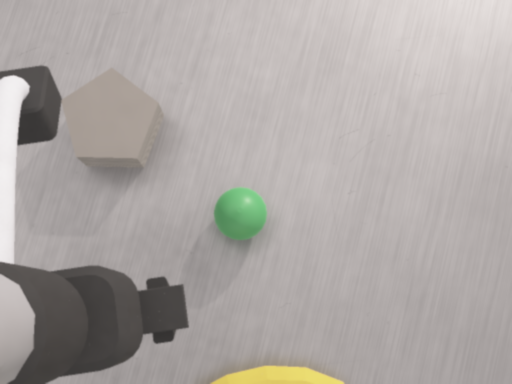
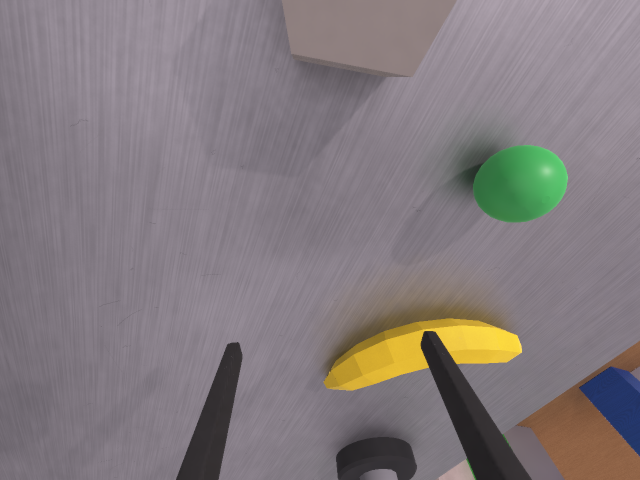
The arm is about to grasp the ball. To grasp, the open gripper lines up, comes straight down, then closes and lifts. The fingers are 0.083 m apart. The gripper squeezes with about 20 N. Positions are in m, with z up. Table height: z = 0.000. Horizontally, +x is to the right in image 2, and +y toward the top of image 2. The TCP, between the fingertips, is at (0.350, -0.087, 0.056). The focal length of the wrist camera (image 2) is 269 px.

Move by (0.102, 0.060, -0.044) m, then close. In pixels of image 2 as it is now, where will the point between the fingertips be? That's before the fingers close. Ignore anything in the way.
(530, 180)

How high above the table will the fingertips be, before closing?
0.012 m

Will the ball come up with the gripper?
Yes
